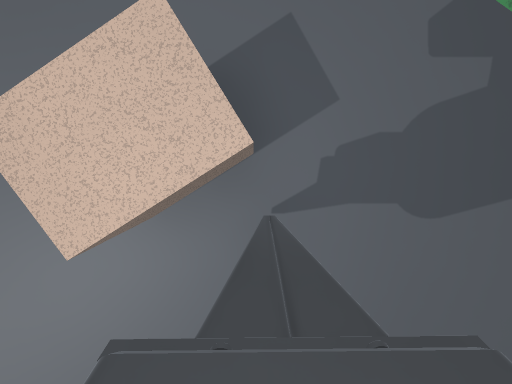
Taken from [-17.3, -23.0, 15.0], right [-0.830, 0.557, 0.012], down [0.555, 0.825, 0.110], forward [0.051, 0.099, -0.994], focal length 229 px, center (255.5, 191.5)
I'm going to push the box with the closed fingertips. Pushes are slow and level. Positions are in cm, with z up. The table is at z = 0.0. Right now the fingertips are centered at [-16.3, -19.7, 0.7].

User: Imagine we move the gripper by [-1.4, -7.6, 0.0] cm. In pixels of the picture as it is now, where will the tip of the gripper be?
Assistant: [219, 101]

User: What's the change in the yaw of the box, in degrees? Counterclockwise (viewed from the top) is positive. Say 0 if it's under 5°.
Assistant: 38

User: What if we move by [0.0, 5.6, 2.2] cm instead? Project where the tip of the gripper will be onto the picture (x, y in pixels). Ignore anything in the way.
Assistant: [326, 306]

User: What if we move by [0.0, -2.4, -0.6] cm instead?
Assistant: [248, 185]
